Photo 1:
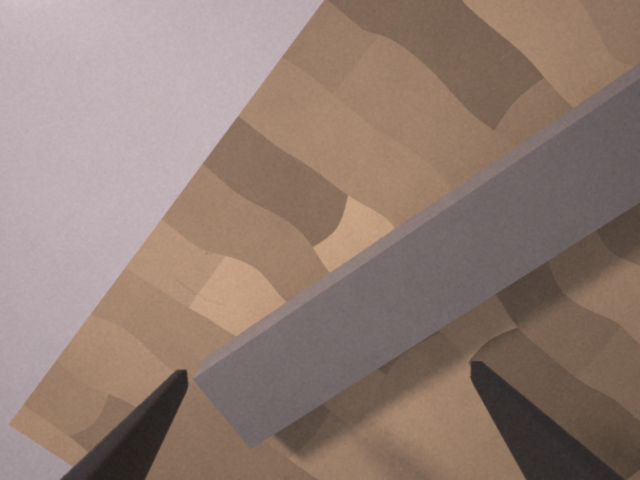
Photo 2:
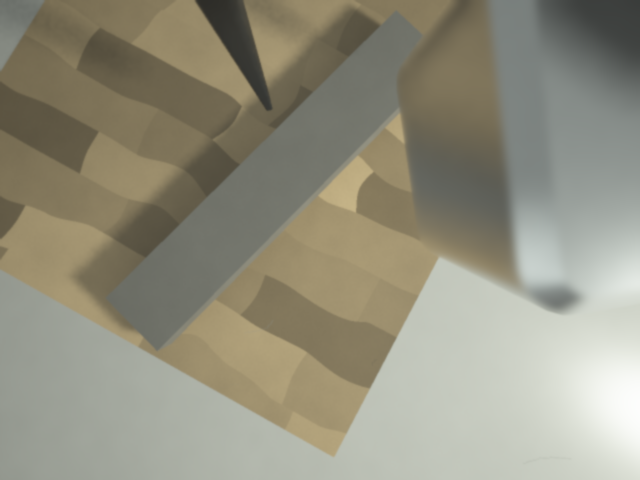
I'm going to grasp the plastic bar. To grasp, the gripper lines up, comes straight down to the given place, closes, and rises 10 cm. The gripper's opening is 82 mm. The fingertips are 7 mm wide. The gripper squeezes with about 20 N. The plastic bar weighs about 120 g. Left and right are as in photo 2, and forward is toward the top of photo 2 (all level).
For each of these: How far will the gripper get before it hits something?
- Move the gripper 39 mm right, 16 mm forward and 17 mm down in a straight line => All the way
